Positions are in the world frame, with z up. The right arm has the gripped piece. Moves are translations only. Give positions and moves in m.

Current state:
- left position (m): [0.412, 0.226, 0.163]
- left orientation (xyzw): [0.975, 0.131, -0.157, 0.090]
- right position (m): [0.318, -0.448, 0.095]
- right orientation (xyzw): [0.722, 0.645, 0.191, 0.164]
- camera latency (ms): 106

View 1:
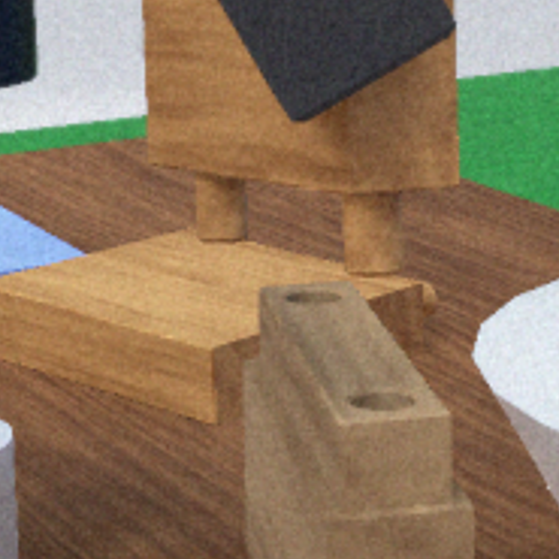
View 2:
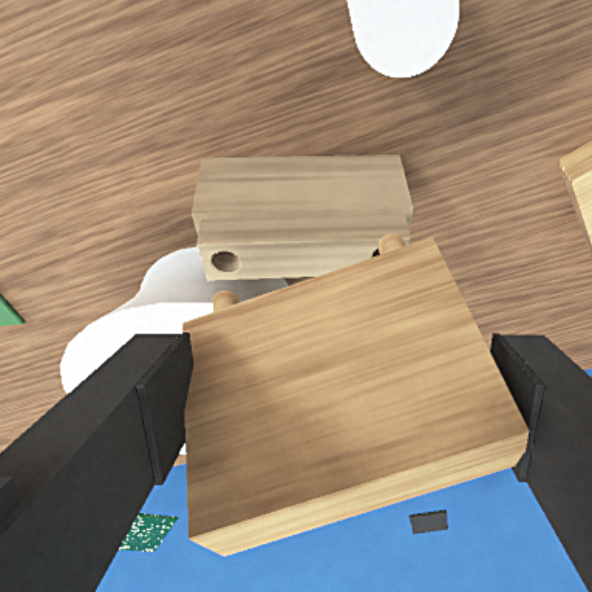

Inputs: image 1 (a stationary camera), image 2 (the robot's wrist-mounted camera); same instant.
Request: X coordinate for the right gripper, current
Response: 0.318 m
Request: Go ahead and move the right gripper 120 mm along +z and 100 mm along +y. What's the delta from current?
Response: [0.000, 0.100, 0.120]
